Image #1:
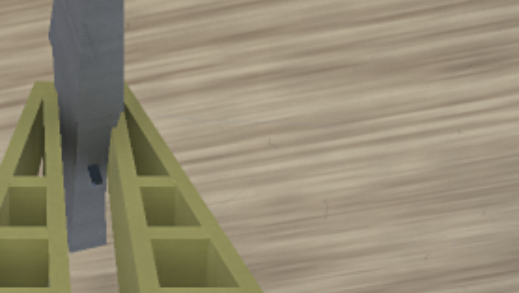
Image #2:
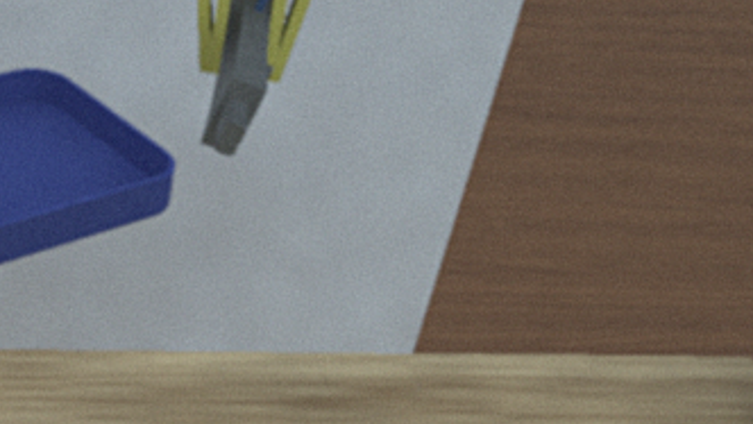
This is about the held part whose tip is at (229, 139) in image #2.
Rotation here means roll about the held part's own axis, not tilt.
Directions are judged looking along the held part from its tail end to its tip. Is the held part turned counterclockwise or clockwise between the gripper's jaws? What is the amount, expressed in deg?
14 degrees counterclockwise
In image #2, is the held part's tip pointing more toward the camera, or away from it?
Toward
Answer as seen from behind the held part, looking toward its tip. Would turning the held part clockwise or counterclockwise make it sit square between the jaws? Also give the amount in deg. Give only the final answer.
14 degrees clockwise
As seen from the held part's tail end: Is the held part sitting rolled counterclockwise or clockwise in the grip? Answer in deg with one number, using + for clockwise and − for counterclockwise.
-14
